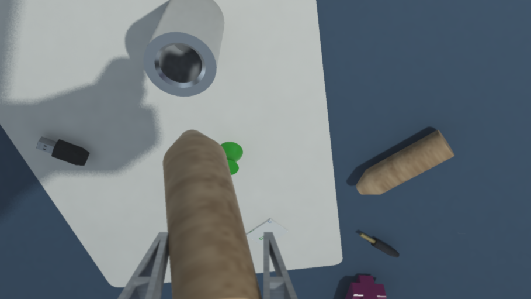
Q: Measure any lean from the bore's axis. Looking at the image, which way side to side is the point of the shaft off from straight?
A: Left
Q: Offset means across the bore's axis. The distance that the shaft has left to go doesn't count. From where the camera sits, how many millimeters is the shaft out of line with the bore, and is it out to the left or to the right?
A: 13 mm, to the right
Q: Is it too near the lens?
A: Yes
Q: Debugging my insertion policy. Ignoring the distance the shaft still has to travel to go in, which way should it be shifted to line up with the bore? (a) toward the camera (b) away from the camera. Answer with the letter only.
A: b
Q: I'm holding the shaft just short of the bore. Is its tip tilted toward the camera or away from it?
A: Away from the camera.
